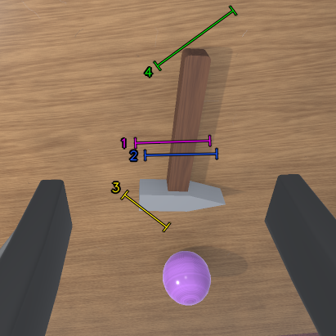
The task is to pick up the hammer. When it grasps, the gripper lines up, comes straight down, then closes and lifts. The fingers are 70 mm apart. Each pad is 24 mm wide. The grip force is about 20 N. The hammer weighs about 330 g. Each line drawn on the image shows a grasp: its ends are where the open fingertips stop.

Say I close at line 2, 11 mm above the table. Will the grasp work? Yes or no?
Yes
